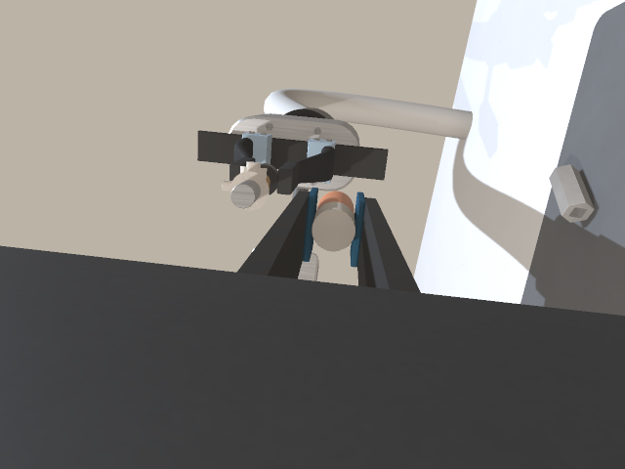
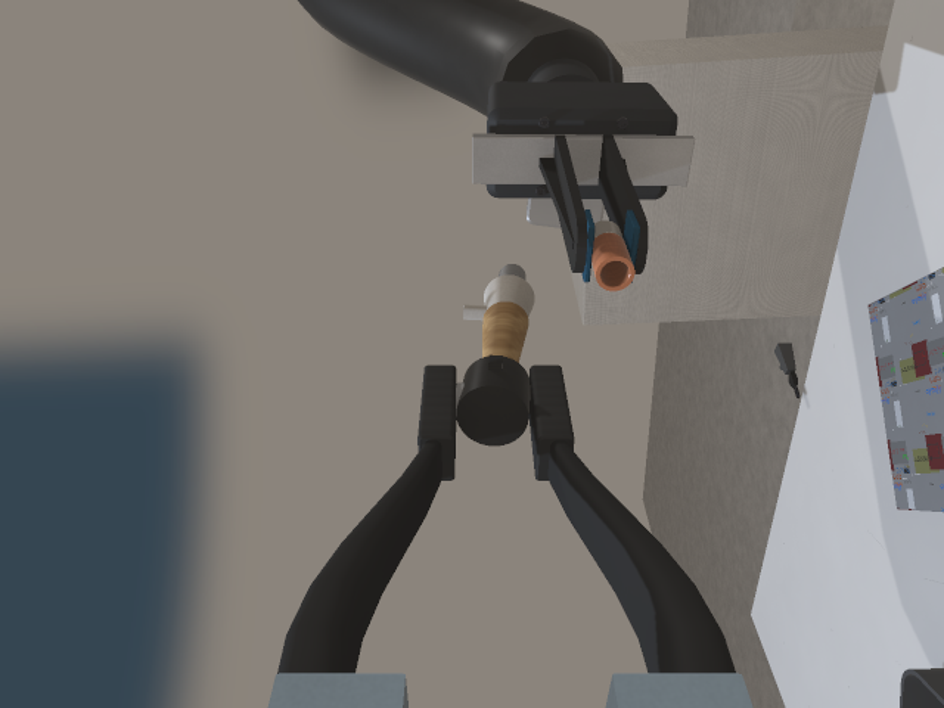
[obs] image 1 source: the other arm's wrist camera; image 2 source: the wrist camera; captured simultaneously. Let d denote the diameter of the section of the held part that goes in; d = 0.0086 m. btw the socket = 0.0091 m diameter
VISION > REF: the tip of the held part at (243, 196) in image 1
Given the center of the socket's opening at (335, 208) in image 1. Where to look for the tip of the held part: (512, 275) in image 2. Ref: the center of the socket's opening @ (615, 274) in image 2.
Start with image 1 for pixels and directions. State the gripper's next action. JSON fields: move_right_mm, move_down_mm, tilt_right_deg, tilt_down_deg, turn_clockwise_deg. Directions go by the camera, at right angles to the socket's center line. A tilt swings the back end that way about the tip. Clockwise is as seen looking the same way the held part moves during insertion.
{"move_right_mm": 32.3, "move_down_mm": 3.8, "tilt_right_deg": 5, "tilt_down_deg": -4, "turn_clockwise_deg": 0}

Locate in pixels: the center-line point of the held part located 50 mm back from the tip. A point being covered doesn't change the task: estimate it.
(258, 183)

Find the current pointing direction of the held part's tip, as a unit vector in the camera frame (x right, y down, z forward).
[0.01, 0.20, -0.98]

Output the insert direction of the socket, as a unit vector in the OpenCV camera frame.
[-0.07, 0.27, -0.96]

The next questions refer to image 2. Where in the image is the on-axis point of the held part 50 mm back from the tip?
(501, 351)

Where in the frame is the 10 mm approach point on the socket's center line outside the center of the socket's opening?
(619, 289)

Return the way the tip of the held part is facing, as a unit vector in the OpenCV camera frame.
[0.11, -0.48, 0.87]

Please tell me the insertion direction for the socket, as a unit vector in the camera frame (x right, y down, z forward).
[0.03, -0.55, 0.83]

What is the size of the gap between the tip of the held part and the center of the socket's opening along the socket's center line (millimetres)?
1 mm

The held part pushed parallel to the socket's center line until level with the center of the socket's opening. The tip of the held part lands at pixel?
(512, 275)

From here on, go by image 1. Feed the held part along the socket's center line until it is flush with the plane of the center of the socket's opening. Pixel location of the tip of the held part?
(242, 196)
